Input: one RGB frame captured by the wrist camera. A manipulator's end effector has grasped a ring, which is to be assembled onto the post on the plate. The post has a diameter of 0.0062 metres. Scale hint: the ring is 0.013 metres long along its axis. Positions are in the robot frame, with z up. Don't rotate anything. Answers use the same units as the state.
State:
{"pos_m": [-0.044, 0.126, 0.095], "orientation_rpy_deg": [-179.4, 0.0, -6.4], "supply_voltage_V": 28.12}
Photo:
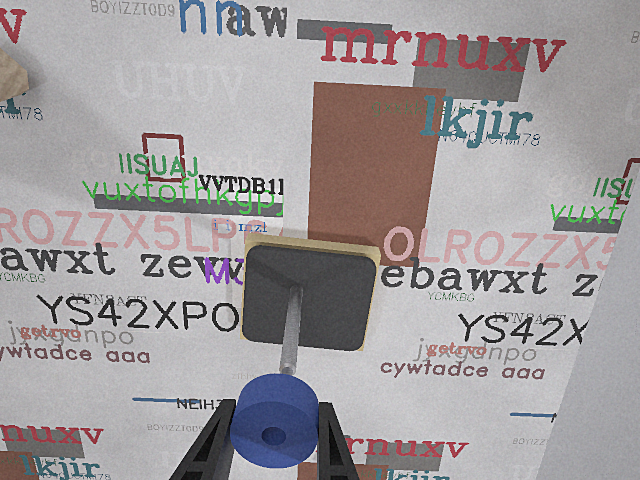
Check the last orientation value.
[-179.4, 0.0, -6.4]
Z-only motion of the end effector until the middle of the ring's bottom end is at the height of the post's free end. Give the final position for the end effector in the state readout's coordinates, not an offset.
[-0.044, 0.126, 0.080]
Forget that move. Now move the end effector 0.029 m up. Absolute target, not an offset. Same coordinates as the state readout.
[-0.044, 0.126, 0.124]
